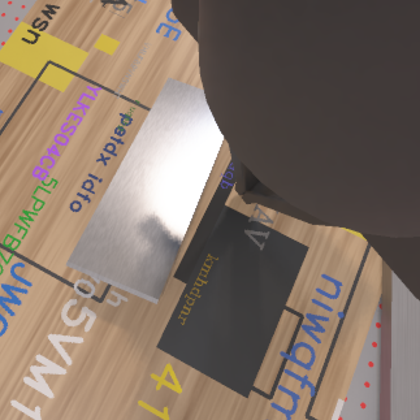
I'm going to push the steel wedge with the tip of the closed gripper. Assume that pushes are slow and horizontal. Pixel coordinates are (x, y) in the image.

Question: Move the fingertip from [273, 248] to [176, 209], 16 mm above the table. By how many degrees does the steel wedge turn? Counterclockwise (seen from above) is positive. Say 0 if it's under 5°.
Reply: 0
